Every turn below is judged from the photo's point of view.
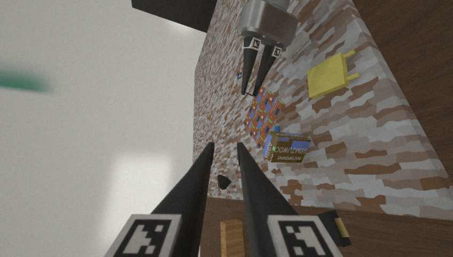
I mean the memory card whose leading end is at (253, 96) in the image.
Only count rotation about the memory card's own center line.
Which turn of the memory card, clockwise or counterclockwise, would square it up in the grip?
counterclockwise
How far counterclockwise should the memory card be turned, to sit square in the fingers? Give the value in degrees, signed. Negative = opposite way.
+11
